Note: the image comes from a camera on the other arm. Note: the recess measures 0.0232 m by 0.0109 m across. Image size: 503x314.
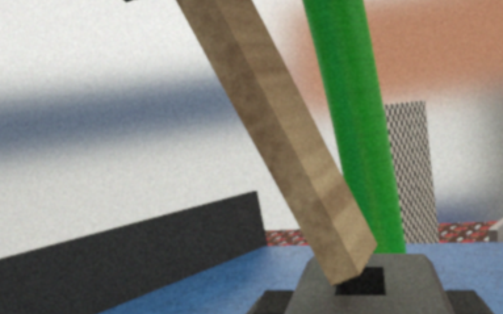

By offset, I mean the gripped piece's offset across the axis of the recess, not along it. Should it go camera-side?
Yes.

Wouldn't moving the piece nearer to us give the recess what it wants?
Yes

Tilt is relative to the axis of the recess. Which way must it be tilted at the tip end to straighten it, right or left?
left

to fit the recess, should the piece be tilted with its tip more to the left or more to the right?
left

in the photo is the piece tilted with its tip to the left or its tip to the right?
right

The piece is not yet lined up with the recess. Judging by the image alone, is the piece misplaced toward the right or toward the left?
Toward the left

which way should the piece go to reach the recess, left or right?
right

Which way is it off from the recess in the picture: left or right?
Left
